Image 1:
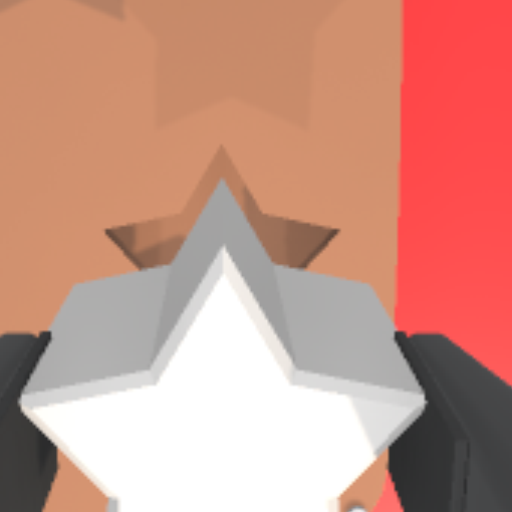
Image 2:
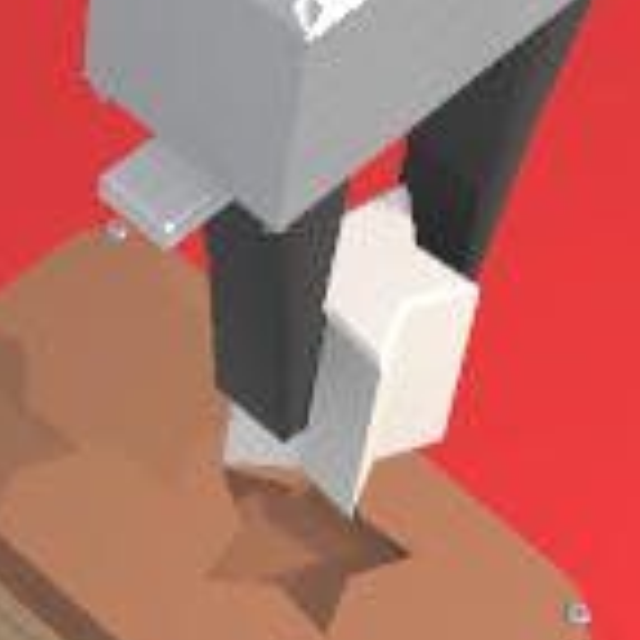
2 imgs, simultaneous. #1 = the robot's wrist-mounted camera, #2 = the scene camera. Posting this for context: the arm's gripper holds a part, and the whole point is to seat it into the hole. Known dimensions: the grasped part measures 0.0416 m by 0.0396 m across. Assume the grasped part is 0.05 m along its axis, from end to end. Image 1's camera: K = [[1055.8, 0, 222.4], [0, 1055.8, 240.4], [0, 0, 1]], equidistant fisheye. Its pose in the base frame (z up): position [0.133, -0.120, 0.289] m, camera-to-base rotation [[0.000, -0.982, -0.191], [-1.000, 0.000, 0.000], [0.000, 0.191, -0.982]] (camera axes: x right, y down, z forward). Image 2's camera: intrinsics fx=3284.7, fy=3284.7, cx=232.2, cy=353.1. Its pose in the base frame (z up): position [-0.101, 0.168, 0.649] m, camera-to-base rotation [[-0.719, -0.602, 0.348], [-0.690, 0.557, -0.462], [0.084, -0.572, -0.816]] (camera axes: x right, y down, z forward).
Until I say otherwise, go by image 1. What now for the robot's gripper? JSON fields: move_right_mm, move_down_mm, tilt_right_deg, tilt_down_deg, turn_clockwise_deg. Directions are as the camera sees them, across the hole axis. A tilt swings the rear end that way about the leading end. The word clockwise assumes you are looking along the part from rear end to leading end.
{"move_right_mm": -0.1, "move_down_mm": 0.0, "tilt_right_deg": 0, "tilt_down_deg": 0, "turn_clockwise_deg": 0}
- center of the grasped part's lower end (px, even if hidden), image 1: [222, 328]
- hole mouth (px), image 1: [221, 268]
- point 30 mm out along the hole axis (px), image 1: [221, 311]
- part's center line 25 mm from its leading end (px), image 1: [222, 385]
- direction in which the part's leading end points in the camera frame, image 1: [0.00, -0.19, 0.98]
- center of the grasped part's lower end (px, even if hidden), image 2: [325, 424]
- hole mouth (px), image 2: [303, 537]
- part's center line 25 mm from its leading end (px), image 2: [340, 346]
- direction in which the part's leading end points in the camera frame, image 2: [-0.09, 0.57, 0.81]
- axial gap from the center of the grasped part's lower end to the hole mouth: 40.0 mm
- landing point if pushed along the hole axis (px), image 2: [303, 536]
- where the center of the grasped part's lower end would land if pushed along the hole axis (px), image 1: [222, 268]
